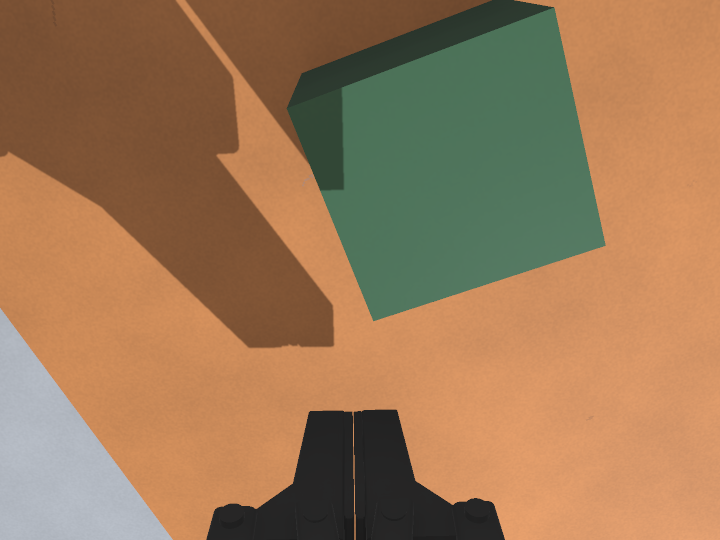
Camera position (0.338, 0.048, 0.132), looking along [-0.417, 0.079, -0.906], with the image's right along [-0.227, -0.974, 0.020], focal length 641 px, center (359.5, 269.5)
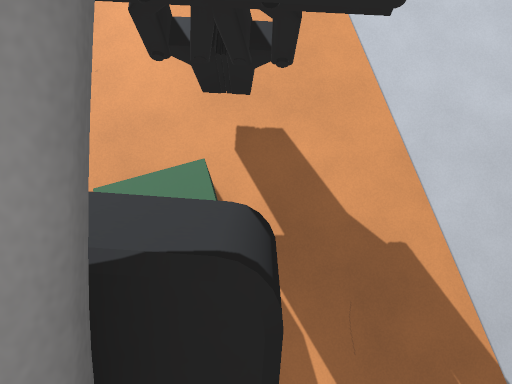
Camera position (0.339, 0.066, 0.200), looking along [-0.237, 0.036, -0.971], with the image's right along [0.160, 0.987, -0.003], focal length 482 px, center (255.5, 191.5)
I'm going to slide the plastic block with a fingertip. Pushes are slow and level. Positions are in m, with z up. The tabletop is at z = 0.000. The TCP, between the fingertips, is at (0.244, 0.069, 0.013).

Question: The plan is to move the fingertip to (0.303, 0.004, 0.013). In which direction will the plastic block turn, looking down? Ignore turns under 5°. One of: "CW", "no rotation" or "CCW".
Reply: CCW

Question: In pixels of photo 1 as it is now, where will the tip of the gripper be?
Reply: (619, 113)
